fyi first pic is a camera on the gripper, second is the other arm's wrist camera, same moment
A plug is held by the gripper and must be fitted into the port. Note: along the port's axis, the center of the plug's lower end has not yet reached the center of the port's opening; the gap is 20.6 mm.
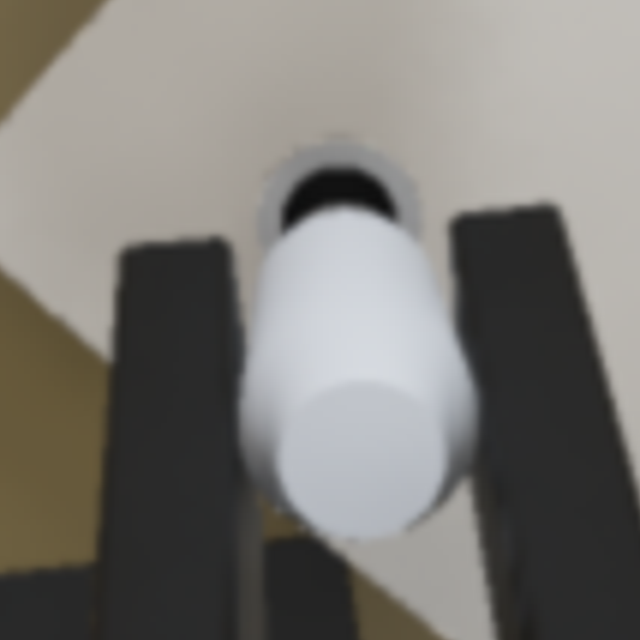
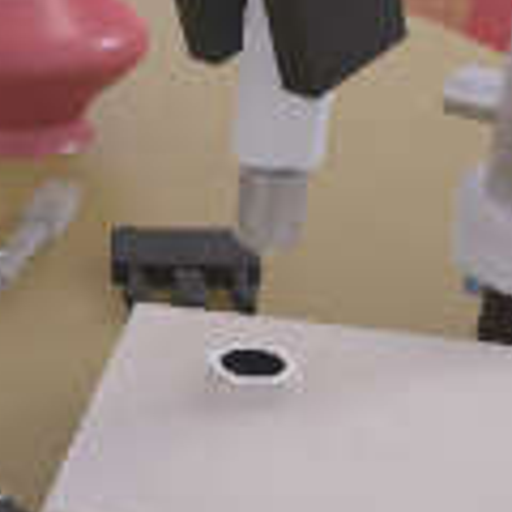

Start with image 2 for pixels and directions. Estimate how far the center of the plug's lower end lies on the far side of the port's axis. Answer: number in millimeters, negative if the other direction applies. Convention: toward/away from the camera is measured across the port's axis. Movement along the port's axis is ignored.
0
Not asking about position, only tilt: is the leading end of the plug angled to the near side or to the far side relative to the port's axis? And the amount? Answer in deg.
0 deg
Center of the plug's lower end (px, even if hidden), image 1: [343, 267]
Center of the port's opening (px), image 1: [339, 223]
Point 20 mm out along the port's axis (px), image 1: [343, 267]
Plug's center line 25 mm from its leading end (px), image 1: [349, 337]
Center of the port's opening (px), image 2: [252, 363]
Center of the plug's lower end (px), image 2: [266, 243]
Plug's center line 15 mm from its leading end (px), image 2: [277, 148]
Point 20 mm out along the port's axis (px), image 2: [265, 247]
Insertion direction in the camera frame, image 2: [0.00, 0.87, 0.50]
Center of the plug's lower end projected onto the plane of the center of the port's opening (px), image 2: [253, 363]
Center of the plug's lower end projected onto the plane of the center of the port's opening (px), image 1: [338, 222]
